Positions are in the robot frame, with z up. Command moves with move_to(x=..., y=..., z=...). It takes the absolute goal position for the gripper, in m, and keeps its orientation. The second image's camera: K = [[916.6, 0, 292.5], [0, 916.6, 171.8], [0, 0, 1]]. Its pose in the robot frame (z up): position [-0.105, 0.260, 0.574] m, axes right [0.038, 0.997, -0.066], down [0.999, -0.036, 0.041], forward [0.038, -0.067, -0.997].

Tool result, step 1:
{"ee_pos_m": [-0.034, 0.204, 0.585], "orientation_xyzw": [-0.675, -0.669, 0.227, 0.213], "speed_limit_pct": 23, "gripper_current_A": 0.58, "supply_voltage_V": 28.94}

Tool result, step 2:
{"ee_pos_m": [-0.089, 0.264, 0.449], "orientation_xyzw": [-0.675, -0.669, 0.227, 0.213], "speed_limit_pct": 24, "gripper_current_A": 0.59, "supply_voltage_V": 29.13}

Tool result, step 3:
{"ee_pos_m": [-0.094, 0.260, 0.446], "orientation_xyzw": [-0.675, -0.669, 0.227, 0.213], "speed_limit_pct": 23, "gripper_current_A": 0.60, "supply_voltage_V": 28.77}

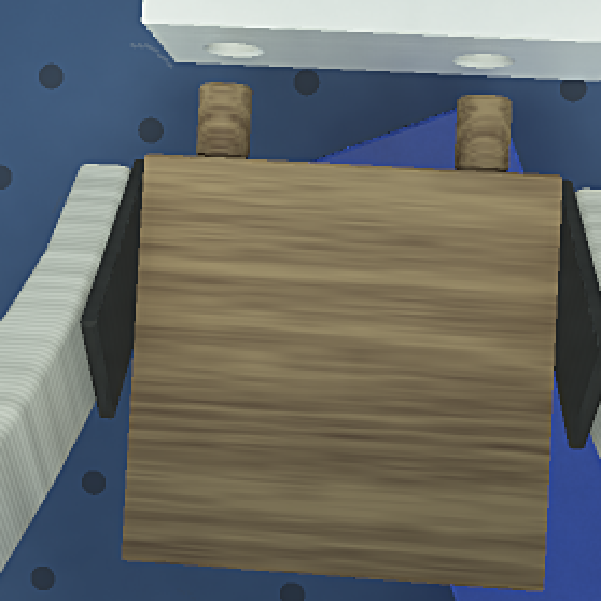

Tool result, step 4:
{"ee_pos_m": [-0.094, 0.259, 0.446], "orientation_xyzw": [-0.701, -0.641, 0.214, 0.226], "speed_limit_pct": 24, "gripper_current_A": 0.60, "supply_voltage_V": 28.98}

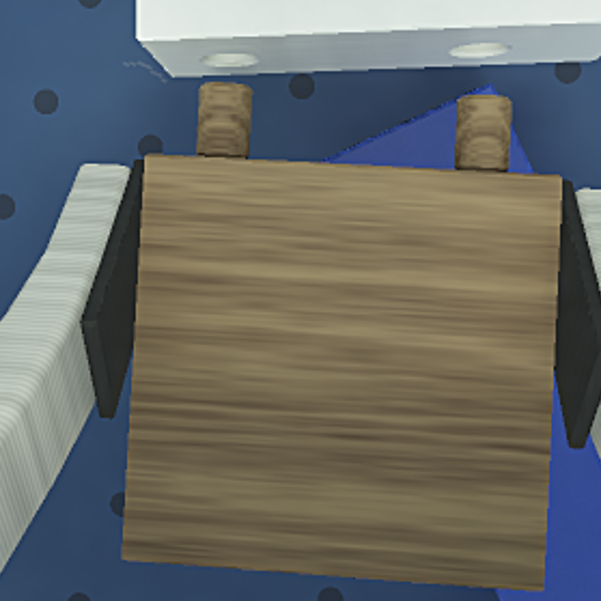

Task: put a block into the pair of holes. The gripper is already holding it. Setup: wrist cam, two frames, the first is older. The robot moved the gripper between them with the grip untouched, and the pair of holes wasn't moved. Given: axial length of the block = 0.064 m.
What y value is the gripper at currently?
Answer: 0.259 m

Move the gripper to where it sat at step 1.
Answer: move_to(x=-0.034, y=0.204, z=0.585)

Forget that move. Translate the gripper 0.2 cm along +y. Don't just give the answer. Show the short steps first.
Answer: Now at [-0.094, 0.259, 0.446]
Move by [0.000, 0.002, 0.000]
x: -0.094 + 0.000 = -0.094
y: 0.259 + 0.002 = 0.261
z: 0.446 + 0.000 = 0.446
Answer: move_to(x=-0.094, y=0.261, z=0.446)
